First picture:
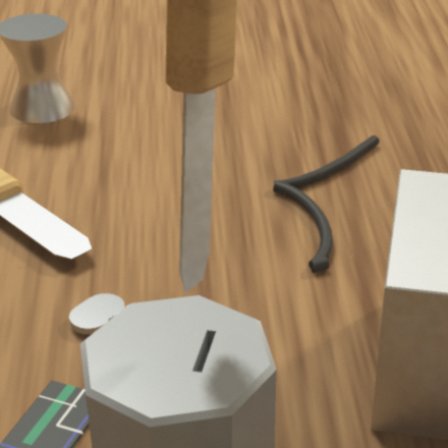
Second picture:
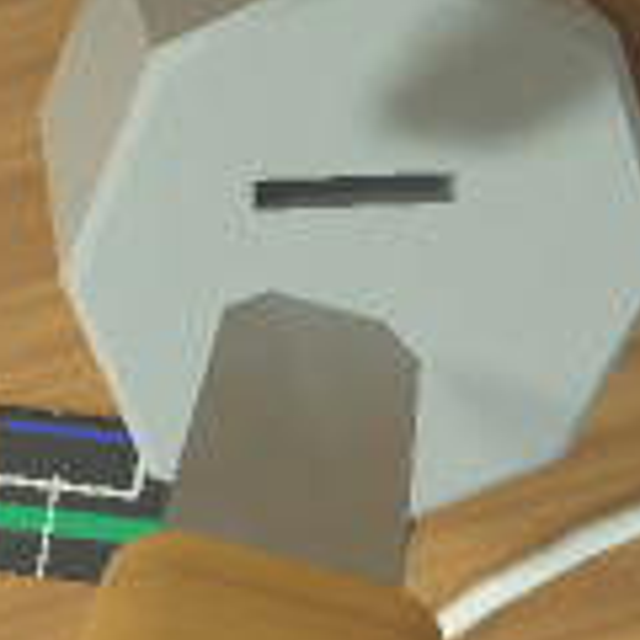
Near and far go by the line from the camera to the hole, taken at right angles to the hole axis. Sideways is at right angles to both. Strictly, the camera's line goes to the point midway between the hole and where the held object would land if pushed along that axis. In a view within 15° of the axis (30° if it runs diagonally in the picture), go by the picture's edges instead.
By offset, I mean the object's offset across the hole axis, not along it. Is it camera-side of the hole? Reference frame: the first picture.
No.
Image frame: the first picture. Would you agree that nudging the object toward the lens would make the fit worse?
No
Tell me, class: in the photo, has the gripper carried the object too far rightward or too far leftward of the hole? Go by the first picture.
It has carried it too far leftward.
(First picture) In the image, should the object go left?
No
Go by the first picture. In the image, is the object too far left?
Yes
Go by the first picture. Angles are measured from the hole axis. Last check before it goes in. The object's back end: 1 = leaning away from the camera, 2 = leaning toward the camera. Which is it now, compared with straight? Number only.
1
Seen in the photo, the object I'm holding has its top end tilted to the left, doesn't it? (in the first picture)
No
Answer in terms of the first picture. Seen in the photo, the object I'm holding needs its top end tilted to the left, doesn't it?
Yes
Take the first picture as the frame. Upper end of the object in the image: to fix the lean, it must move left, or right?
left
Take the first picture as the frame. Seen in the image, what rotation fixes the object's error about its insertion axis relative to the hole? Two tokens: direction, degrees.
anticlockwise 14
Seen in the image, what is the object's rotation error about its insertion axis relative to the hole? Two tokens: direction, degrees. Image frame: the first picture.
clockwise 14
